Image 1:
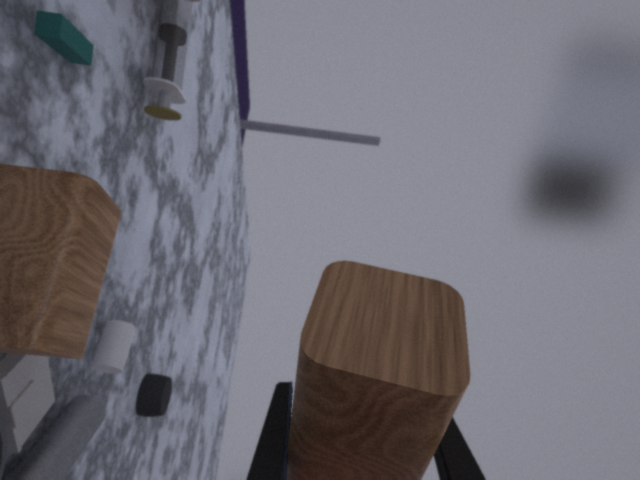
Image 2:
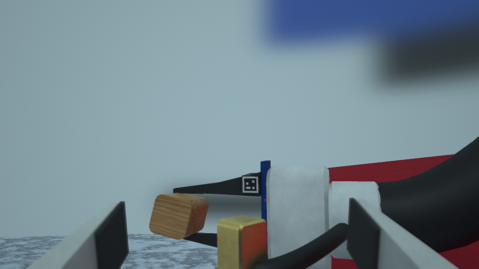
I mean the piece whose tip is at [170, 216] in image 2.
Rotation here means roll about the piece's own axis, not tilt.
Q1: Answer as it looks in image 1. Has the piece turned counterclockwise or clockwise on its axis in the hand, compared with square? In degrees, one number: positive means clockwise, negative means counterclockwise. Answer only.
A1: 13

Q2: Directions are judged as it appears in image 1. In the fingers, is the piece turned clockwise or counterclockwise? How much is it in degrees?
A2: Clockwise, 13°

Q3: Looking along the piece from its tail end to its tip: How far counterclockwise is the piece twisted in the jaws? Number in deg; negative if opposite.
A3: 13
